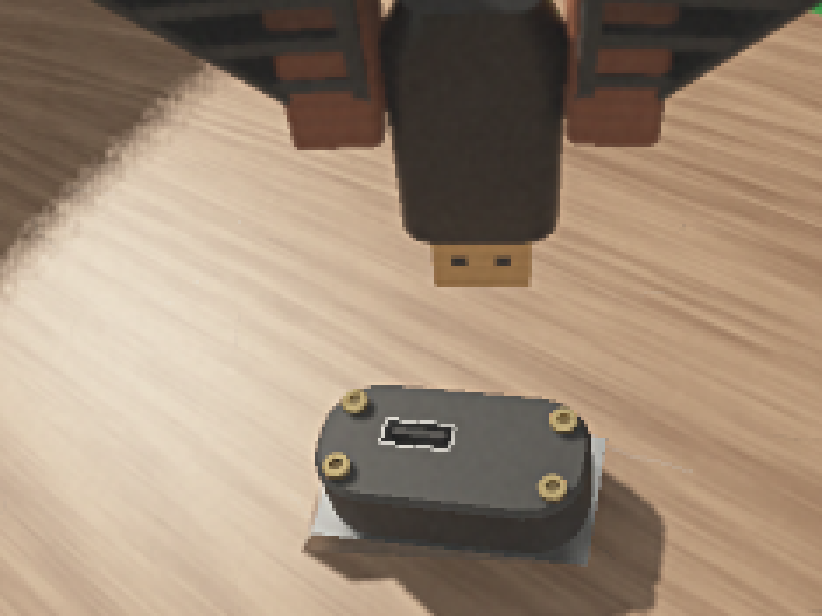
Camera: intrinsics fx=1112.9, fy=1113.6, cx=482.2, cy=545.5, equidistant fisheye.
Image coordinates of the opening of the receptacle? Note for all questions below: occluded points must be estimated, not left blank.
[417, 434]
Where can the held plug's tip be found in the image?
[482, 274]
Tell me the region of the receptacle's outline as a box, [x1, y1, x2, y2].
[381, 419, 454, 449]
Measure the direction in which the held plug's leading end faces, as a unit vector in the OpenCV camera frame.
[0.02, 0.38, 0.93]
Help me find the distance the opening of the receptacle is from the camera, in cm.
19.5 cm
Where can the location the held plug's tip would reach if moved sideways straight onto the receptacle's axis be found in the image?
[356, 213]
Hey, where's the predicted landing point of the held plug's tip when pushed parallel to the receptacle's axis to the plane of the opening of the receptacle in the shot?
[516, 491]
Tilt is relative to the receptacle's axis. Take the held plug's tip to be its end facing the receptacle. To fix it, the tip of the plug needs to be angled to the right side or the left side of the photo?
It needs to be angled to the right side.
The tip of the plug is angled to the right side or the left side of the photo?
It is angled to the left side.
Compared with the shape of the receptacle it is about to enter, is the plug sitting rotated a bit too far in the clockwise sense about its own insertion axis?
No
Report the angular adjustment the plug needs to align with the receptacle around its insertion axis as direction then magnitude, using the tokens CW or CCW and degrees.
CW 9
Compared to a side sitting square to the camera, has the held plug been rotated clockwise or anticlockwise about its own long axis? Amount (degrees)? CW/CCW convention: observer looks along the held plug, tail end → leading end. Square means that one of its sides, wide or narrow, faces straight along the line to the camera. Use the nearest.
clockwise, 2 deg
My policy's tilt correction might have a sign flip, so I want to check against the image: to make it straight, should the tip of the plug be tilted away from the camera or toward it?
The tip should be tilted toward the camera.
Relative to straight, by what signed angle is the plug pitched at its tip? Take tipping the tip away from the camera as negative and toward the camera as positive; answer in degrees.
-6°
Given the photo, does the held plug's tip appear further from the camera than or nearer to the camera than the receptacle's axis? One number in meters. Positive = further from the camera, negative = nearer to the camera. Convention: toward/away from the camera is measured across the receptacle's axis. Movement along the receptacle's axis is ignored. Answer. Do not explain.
-0.016
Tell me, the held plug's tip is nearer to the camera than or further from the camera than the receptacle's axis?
nearer
